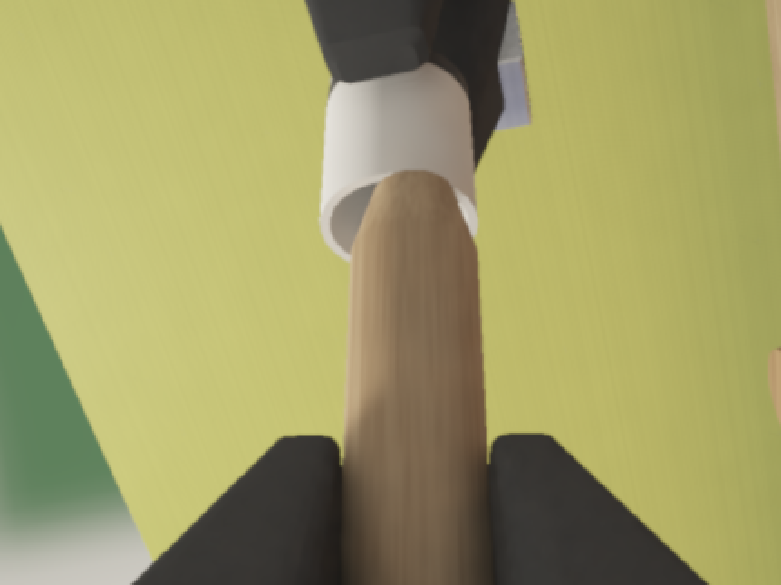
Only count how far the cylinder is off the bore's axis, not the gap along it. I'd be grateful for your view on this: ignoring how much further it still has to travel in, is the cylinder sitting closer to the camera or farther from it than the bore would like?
closer
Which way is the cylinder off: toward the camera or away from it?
Toward the camera, 9.8 mm.
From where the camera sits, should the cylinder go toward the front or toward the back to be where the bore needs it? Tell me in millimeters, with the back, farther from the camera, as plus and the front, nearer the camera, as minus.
+9.8 mm
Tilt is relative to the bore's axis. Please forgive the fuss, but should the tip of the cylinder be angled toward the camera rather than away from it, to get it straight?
No
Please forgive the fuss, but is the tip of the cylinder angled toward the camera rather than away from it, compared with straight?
Yes
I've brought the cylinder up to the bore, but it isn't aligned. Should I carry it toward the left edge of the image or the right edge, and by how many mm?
The left edge, 2.0 mm
